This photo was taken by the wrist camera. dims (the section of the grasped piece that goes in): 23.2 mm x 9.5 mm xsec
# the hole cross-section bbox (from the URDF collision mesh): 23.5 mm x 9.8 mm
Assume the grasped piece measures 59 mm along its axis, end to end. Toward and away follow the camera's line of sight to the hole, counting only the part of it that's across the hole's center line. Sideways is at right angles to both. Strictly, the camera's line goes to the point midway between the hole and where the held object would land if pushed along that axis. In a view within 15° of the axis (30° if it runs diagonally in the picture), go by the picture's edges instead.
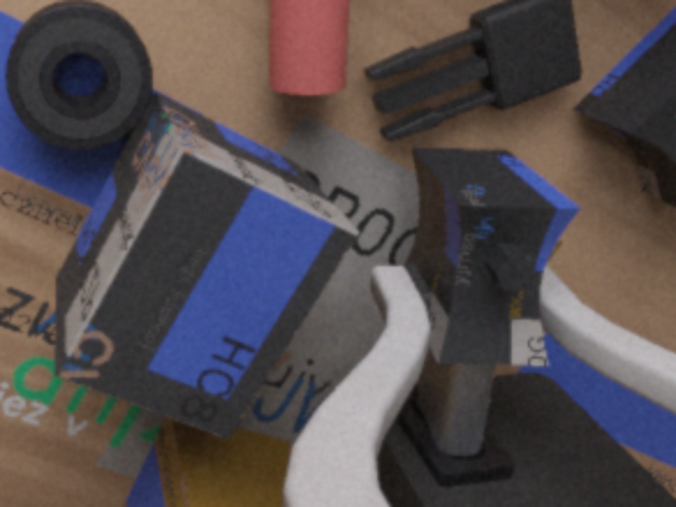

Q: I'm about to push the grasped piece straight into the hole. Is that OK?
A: Not yet. Turn the grasped piece 9° anticlockwise, as seen from its back end. Then slide it straight in.
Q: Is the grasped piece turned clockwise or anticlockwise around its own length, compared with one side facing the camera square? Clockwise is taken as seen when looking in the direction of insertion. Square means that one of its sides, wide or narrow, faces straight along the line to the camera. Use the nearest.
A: anticlockwise
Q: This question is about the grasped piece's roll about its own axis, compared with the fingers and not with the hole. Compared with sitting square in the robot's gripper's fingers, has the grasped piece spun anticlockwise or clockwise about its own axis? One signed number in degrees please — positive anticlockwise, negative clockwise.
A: 1
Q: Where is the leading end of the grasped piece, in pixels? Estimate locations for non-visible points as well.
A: [446, 424]
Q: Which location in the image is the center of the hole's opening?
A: [446, 425]
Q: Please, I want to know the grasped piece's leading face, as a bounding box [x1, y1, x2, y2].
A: [418, 395, 477, 456]
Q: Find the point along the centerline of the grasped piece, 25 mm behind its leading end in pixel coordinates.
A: [462, 326]
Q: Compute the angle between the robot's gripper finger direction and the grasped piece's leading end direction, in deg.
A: 90
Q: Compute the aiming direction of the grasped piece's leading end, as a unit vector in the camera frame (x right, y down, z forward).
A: [-0.03, 0.93, 0.36]
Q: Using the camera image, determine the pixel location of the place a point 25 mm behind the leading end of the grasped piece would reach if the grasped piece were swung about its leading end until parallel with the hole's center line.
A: [459, 326]
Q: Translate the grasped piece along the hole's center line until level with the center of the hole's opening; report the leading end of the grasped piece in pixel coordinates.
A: [446, 425]
